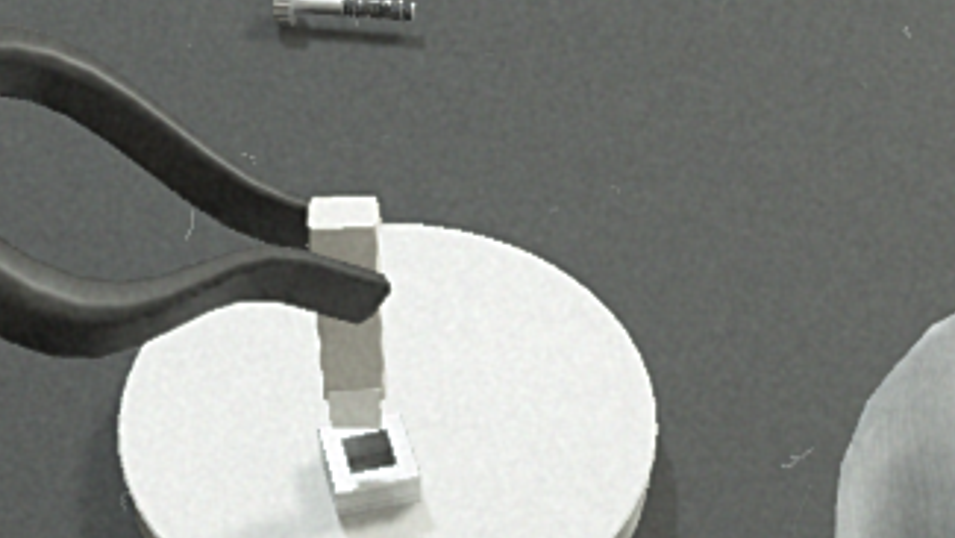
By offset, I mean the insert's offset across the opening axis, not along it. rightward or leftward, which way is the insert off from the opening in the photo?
leftward
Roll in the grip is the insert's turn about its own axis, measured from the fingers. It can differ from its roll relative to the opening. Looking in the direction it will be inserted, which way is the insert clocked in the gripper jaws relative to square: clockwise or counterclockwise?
Clockwise
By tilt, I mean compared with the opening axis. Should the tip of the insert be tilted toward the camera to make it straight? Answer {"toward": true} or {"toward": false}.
{"toward": false}
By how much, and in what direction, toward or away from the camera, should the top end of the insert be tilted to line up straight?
4° toward the camera
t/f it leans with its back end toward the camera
false
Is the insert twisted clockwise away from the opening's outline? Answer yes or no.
Yes
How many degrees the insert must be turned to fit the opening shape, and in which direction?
15° counterclockwise
